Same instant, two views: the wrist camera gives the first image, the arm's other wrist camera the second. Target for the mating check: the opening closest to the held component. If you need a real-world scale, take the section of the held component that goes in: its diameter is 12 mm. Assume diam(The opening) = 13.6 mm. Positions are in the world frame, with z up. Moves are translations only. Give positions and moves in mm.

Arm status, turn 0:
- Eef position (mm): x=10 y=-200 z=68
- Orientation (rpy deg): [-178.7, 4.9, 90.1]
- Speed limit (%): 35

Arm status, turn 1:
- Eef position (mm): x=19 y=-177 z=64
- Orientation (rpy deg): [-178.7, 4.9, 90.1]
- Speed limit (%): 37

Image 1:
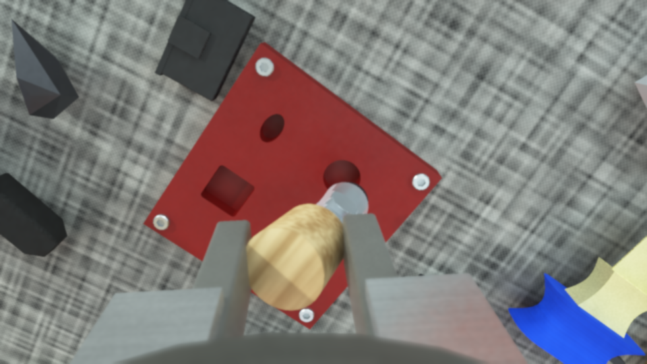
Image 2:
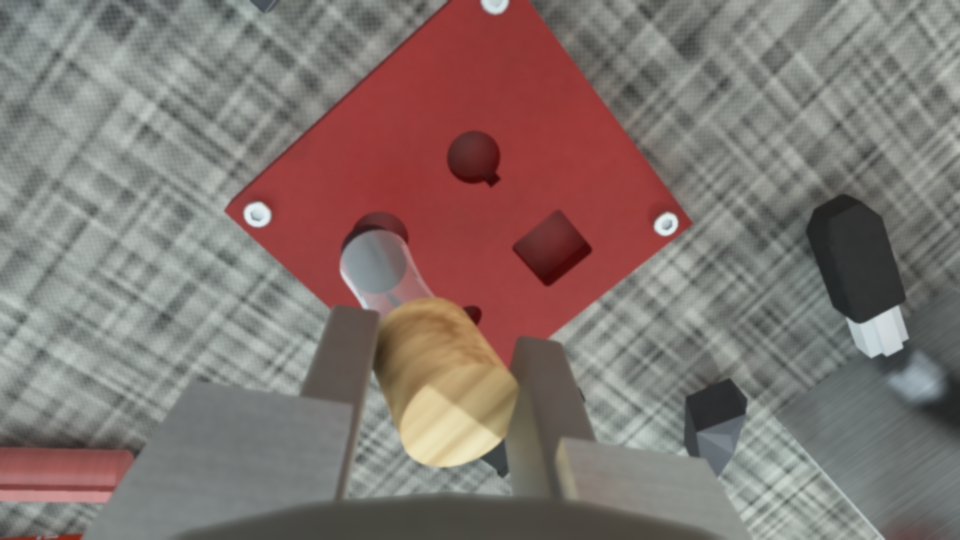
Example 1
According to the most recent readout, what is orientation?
[-178.7, 4.9, 90.1]
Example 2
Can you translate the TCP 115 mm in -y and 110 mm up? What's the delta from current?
x=0 y=-115 z=110
